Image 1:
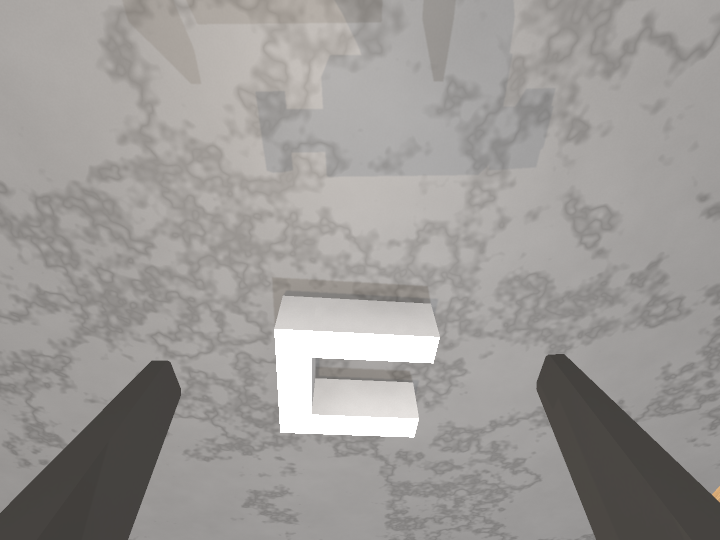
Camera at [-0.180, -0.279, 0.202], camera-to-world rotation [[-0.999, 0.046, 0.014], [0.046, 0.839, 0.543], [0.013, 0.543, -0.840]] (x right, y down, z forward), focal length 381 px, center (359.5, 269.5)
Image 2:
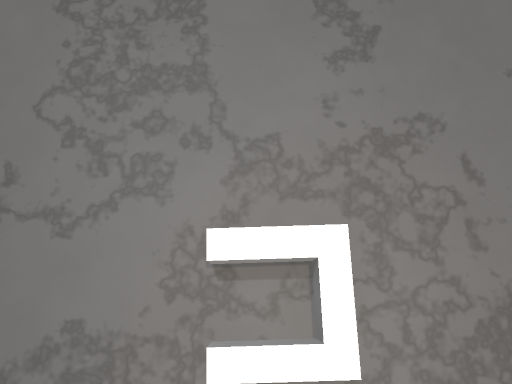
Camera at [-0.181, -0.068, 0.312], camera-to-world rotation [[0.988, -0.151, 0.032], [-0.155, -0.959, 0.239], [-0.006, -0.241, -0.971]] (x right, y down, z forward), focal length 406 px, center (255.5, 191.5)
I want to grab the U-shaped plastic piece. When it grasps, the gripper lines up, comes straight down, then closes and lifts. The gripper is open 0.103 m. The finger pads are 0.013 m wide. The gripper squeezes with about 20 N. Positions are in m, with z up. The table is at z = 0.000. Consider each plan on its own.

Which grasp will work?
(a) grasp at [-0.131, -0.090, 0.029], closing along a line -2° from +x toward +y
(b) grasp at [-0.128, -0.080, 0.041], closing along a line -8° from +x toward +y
(a)

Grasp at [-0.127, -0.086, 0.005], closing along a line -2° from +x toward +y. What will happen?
It's held firmly, and lifts cleanly.

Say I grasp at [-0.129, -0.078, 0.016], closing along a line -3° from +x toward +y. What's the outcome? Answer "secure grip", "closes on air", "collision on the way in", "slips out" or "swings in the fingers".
secure grip

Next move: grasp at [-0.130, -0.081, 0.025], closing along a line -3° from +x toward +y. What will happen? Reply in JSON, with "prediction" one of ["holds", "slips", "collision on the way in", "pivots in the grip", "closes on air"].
{"prediction": "holds"}

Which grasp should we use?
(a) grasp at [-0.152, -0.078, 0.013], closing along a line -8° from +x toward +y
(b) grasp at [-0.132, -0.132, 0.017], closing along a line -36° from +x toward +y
(a)
